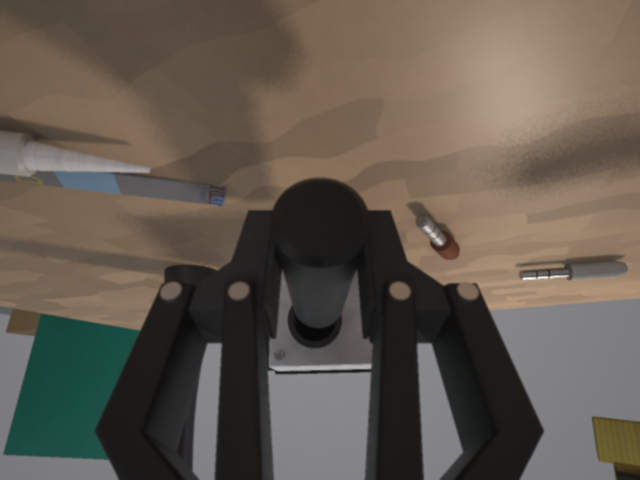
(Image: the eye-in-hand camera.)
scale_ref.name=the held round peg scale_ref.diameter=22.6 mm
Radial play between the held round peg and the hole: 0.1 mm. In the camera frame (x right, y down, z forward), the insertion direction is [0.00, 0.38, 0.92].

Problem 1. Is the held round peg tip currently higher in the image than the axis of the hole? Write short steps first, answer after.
Tip at (318, 303), hole at (314, 319)
Gap along the axis ≈ 33.4 mm
Pushed straight in, it lands at (318, 316)
Its miss has a component of 2.7 px up in the image
Scale that way ≈ 1.89 px/mm
Offset = 2.7 / 1.89 = 1.4 mm
So: Yes
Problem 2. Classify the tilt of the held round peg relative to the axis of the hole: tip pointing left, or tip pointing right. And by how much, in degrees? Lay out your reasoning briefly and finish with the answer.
Tip at (318, 303)
50 mm back along its center line: (319, 269)
If it were straight, that would be at (317, 268)
The difference has a component of 1.4 px right
At about 3.11 px/mm, that's 1.4 / 3.11 = 0.5 mm
Its tail end leans asin(0.5 / 50) = 1° that way, so its tip points left
So: 1 deg left
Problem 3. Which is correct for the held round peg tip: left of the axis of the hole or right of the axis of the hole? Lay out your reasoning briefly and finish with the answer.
Tip at (318, 303), hole at (314, 319)
Gap along the axis ≈ 33.4 mm
Pushed straight in, it lands at (318, 316)
Its miss has a component of 3.7 px right
Scale that way ≈ 1.87 px/mm
Offset = 3.7 / 1.87 = 2.0 mm
So: Right
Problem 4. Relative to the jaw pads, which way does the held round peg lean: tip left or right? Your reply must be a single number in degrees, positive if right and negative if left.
-1
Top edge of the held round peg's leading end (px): (318, 282)
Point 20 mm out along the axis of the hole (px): (314, 312)
